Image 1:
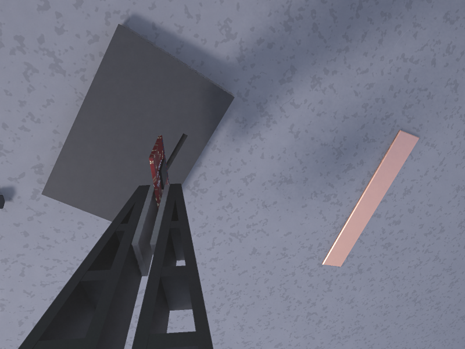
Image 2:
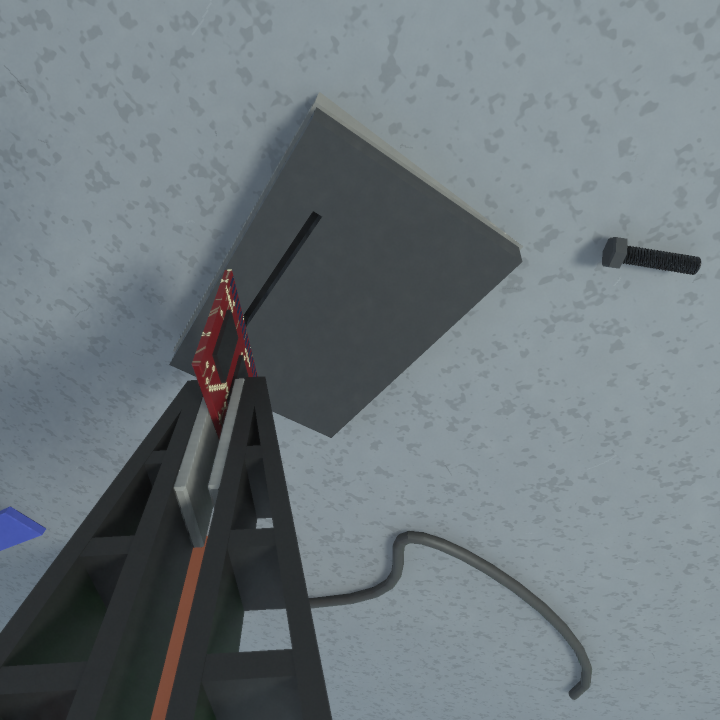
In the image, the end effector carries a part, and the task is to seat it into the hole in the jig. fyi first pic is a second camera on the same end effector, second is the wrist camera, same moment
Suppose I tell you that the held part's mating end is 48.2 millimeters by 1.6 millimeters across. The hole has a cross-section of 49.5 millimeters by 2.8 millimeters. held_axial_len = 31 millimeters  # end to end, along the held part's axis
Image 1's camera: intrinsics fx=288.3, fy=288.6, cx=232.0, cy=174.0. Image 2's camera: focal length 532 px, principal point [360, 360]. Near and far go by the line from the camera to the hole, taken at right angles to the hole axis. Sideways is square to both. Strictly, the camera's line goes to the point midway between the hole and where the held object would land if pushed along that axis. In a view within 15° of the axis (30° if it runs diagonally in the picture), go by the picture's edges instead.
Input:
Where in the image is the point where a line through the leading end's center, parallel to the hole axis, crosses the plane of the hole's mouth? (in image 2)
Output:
[267, 286]
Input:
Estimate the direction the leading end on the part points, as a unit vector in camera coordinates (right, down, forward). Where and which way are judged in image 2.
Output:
[0.03, -0.70, 0.71]
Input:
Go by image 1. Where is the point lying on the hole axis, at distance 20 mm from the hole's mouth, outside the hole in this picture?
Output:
[163, 184]
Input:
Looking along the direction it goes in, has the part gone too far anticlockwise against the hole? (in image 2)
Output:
Yes
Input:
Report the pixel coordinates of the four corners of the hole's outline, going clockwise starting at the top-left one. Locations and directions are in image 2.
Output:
[313, 210], [322, 216], [244, 329], [236, 325]
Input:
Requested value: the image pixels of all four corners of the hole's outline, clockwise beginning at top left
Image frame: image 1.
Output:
[183, 133], [187, 135], [148, 204], [143, 202]
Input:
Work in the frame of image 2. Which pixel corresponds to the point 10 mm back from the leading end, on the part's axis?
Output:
[240, 373]
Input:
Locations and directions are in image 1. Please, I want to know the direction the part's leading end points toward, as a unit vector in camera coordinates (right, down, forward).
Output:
[-0.12, -0.39, 0.91]
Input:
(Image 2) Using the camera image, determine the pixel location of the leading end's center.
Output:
[247, 345]
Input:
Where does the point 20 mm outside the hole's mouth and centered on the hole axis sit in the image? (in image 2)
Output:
[261, 320]
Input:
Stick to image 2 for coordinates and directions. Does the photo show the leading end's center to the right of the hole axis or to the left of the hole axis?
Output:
Left
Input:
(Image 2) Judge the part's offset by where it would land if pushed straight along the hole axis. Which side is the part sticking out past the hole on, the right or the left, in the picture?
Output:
left
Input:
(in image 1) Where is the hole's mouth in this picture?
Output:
[165, 170]
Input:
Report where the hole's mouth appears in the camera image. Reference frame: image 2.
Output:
[275, 276]
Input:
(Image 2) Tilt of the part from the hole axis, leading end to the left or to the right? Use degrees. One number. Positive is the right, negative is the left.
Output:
-3
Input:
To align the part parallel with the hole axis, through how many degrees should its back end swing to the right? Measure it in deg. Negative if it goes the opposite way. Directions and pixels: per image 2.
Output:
-3
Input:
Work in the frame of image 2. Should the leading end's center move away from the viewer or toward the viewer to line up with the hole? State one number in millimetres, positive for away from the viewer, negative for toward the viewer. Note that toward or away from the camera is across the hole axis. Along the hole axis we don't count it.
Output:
-4.6
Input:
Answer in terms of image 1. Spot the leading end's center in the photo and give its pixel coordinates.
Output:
[167, 182]
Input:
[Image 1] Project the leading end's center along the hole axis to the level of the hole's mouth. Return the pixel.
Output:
[169, 163]
